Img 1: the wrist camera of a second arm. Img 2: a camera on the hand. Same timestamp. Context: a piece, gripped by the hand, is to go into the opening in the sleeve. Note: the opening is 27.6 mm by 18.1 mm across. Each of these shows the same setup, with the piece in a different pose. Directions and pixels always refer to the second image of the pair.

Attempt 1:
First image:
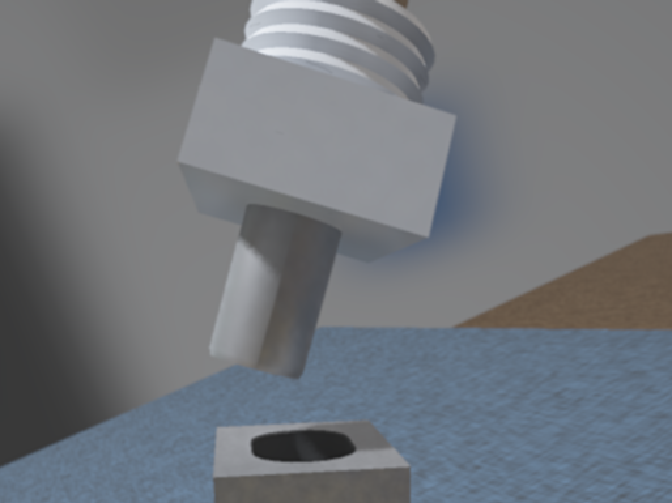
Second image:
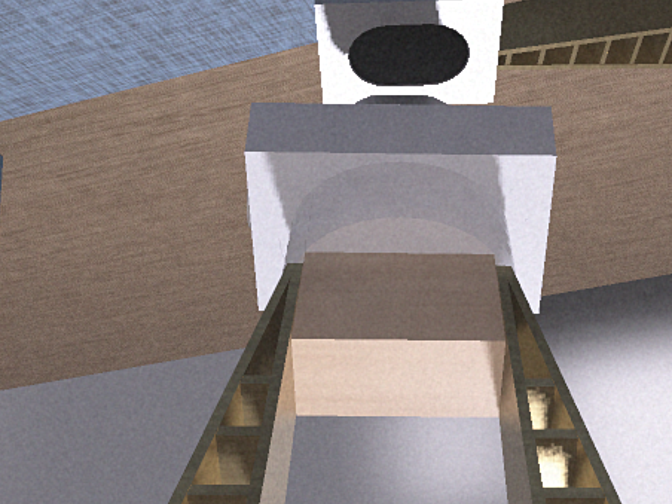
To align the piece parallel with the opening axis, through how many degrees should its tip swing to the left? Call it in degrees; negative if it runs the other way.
2

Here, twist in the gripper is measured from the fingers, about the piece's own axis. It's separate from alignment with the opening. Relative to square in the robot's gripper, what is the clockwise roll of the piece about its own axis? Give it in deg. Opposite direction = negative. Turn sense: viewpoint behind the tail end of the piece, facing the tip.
0
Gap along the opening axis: 14.8 mm

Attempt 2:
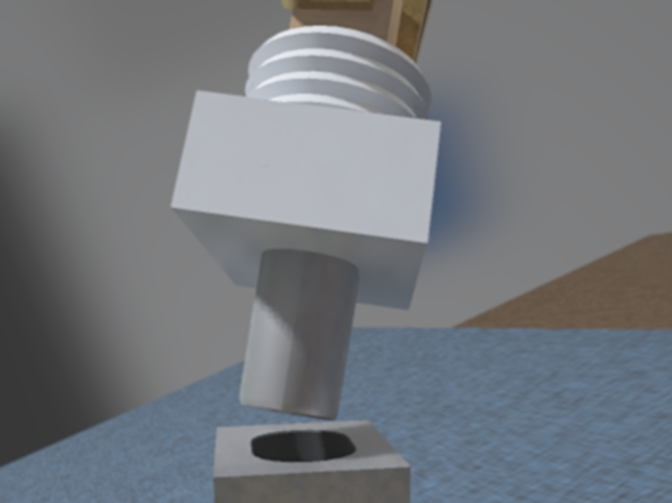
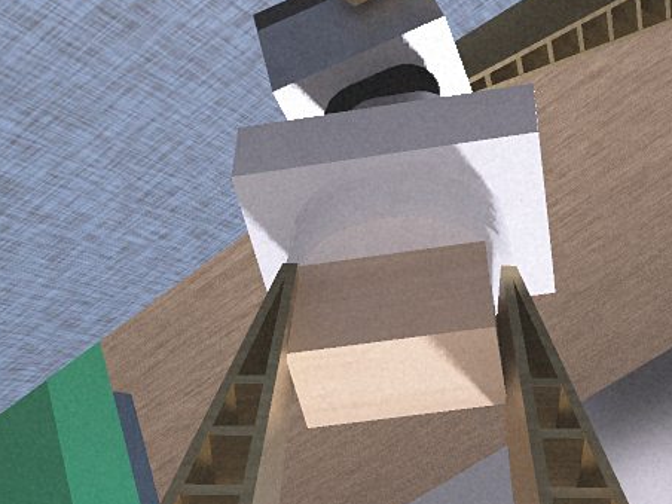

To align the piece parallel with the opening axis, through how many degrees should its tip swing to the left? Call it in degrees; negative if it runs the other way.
11

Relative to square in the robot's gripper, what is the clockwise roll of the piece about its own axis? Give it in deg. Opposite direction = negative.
-10
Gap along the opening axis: 6.5 mm

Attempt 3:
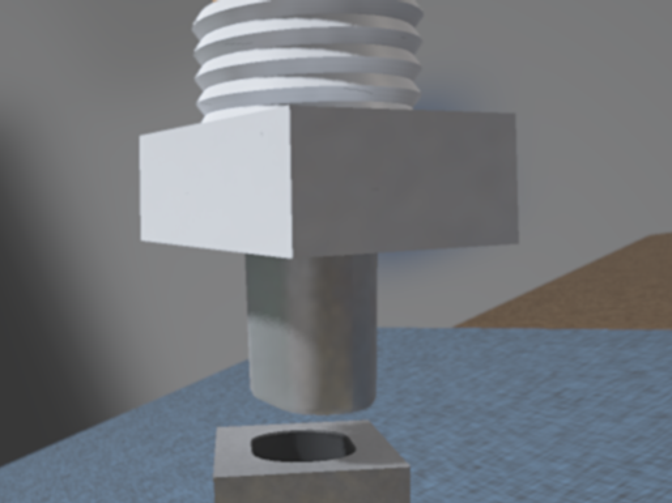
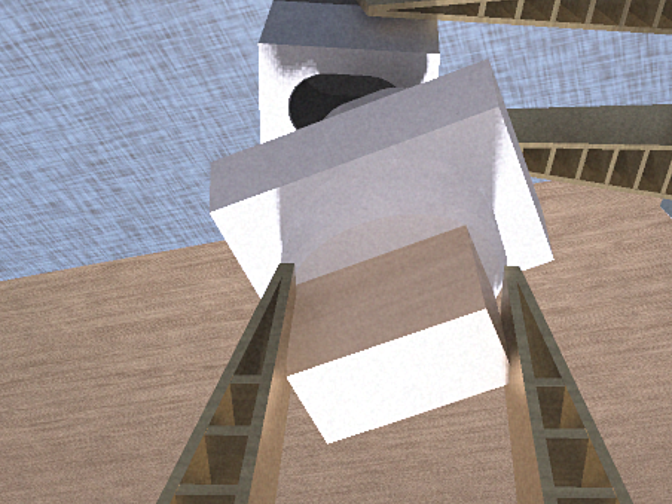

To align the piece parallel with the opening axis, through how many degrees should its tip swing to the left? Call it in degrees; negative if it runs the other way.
-5

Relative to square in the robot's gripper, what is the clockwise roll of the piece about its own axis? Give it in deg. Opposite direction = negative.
-21
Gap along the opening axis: 9.9 mm

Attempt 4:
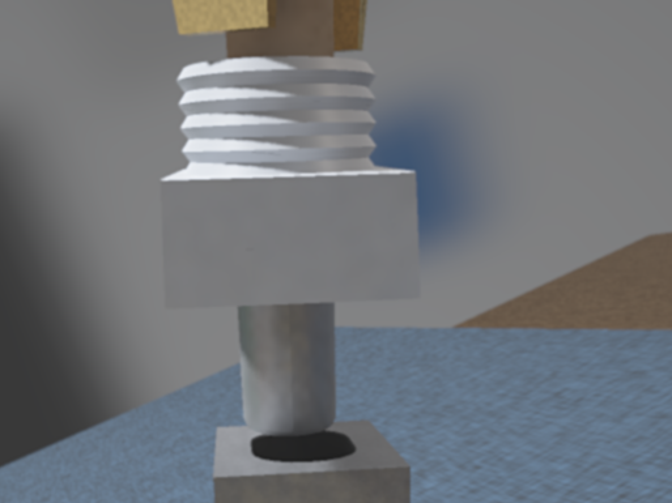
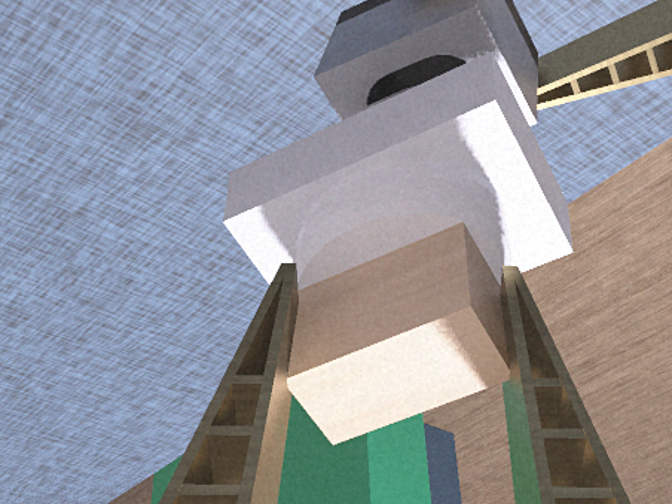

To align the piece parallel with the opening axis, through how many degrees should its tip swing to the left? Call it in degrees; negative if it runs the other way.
-6

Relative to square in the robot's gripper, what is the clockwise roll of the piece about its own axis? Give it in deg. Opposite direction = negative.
-28
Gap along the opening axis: 4.6 mm

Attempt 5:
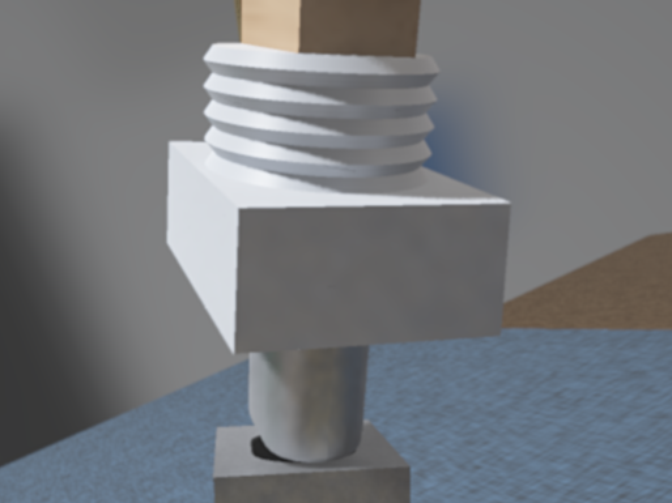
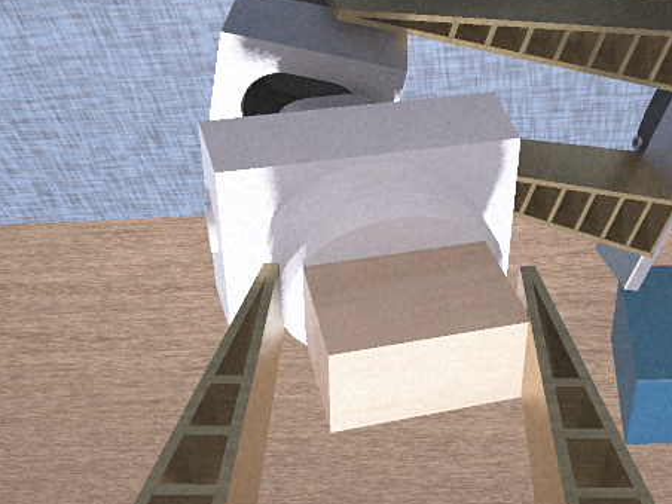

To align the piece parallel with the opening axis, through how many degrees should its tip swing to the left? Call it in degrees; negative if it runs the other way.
-15

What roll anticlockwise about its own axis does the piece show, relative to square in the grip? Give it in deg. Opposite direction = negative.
-1
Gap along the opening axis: 4.2 mm
